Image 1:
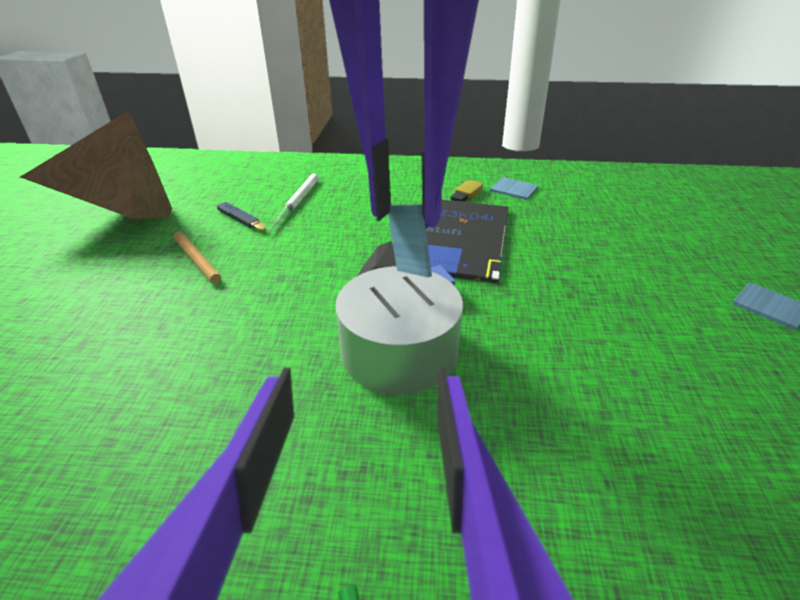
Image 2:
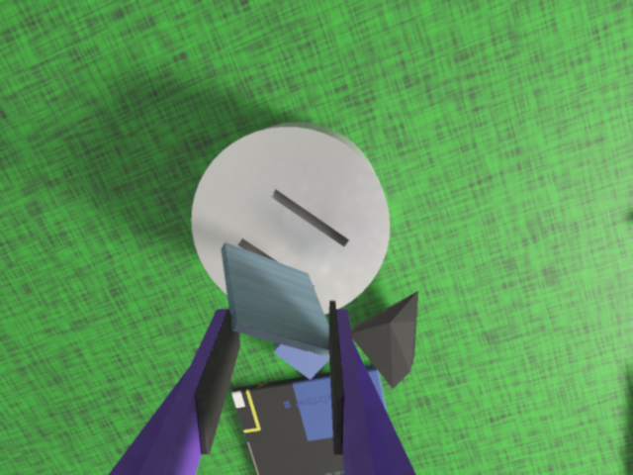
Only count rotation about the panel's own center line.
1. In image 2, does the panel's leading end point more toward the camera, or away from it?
away

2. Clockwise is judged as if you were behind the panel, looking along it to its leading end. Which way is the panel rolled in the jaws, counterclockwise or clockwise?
clockwise

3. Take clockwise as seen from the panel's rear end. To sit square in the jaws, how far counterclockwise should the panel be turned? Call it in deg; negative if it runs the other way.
33

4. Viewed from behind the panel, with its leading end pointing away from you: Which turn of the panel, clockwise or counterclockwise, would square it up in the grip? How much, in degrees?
counterclockwise, 33°
